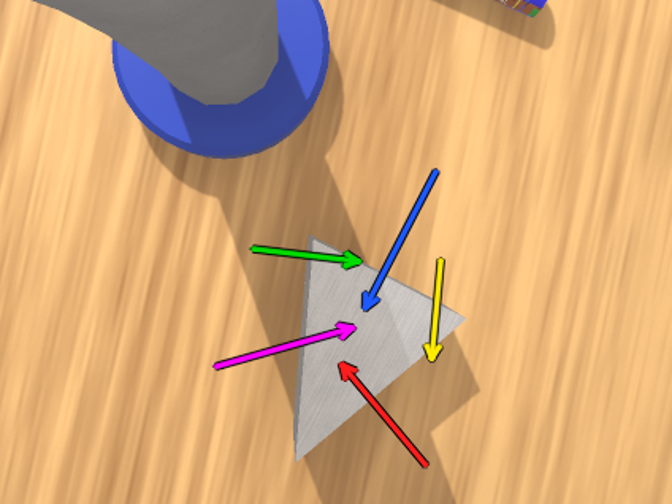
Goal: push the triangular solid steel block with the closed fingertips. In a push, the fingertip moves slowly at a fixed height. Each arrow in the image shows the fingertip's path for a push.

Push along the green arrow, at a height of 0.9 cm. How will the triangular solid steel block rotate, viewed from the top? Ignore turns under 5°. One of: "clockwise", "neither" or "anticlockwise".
clockwise
